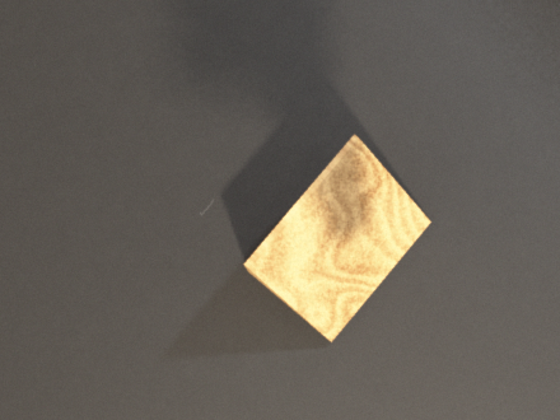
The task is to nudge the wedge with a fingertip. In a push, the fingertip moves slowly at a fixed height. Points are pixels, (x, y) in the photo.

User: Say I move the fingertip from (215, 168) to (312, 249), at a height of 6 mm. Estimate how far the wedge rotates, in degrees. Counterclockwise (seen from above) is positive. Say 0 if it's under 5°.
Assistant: 29
